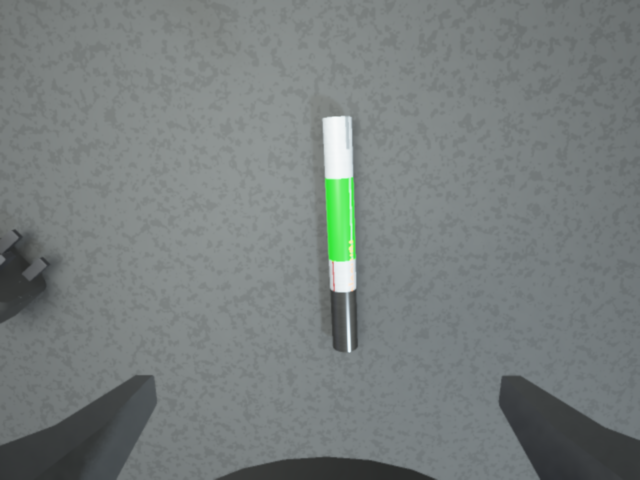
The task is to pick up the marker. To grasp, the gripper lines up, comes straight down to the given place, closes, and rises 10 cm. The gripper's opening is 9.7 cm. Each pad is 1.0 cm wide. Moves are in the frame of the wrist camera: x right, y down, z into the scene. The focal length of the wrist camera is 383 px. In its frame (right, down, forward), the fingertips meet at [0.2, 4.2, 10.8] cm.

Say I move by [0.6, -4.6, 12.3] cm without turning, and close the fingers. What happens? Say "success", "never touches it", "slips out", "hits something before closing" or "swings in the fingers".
success

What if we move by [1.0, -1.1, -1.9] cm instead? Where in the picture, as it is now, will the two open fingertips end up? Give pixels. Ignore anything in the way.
[162, 370] and [580, 371]

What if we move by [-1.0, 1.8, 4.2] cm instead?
[174, 393] and [423, 394]

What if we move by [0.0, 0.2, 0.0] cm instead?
[157, 395] and [501, 396]

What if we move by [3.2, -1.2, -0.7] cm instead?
[266, 355] and [637, 355]

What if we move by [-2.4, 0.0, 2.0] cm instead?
[109, 365] and [399, 365]
